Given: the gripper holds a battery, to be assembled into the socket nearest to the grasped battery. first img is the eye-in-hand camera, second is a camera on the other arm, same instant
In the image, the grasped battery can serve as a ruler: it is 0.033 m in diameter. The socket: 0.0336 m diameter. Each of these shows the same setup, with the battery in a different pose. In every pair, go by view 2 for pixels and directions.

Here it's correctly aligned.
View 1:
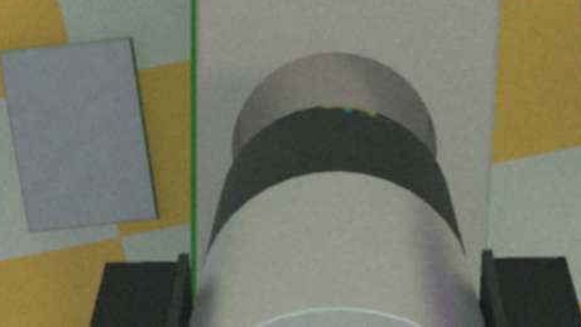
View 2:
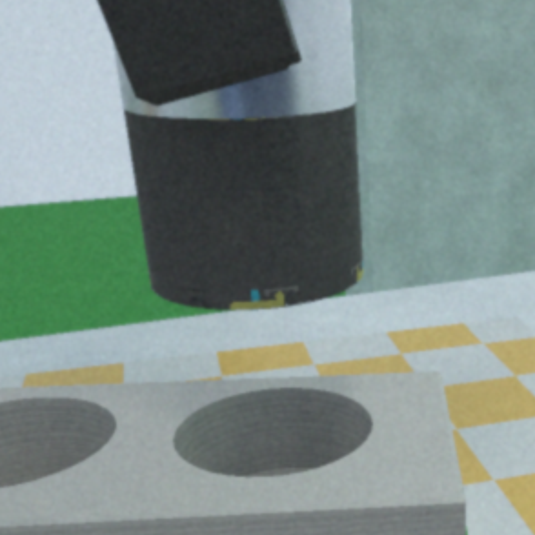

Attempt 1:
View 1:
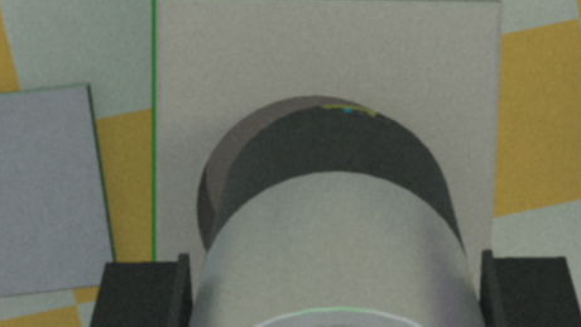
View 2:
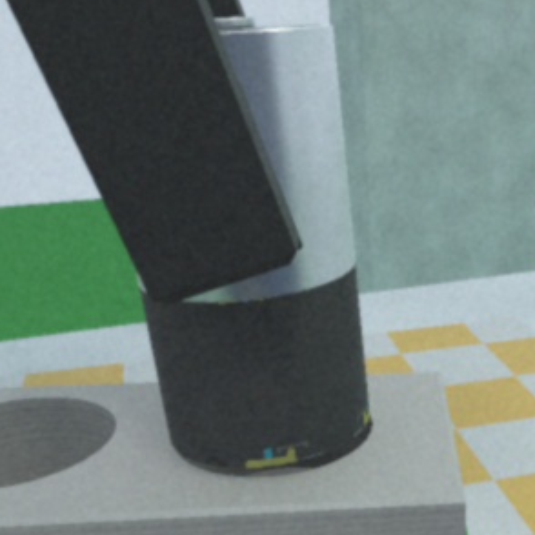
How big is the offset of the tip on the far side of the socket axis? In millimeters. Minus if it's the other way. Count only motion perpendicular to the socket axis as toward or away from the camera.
-3
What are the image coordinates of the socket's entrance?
[274, 428]
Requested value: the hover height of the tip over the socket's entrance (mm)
3

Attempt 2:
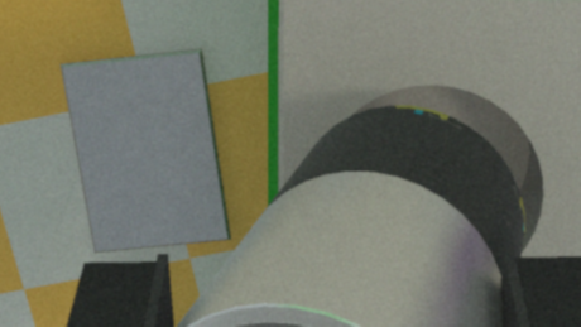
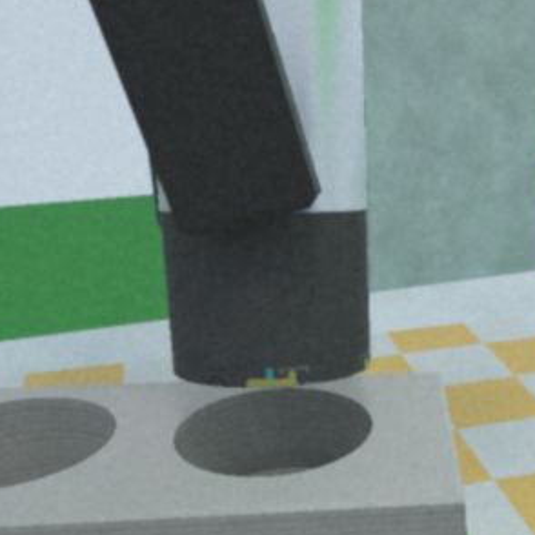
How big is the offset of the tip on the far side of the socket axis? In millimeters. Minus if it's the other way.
3
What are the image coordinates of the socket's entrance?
[274, 428]
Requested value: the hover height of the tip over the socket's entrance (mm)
10

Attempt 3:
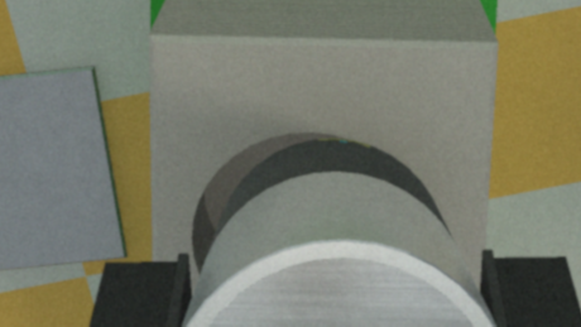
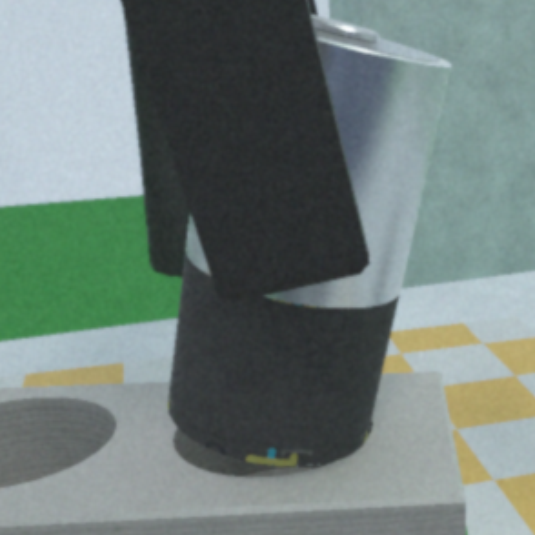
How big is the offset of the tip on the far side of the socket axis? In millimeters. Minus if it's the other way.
-3
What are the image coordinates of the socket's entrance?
[274, 428]
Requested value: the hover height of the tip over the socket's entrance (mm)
4

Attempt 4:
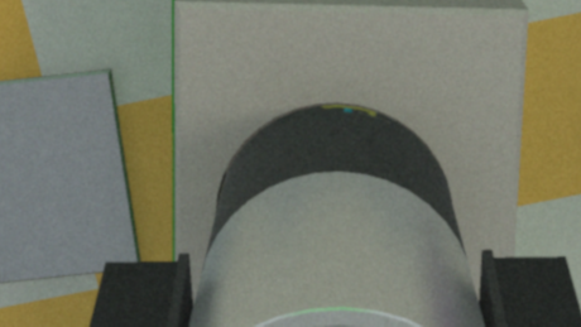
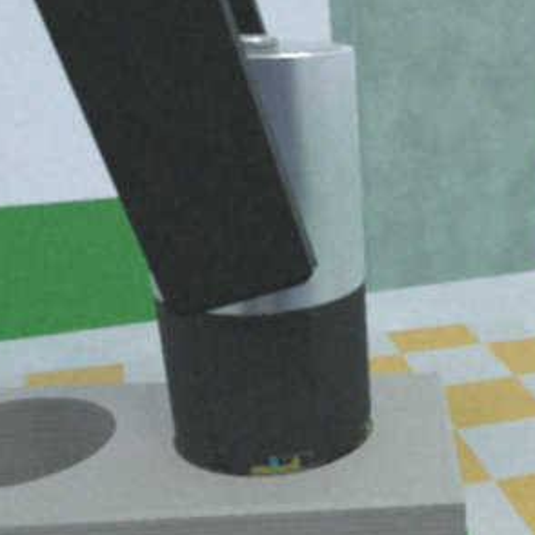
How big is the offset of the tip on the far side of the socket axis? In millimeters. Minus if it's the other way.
0
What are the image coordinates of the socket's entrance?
[274, 428]
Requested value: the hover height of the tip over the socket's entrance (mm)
0

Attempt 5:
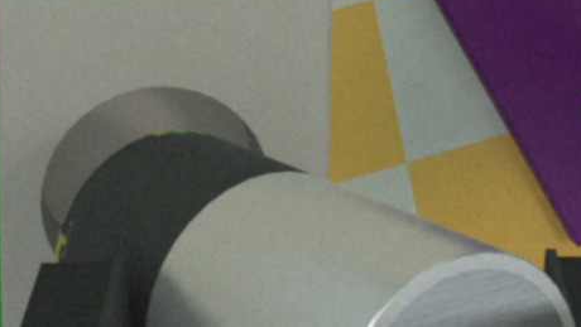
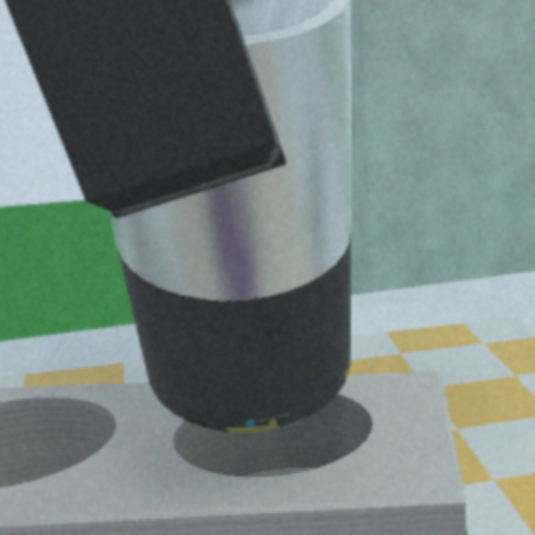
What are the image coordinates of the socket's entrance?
[274, 428]
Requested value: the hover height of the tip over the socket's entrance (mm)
13
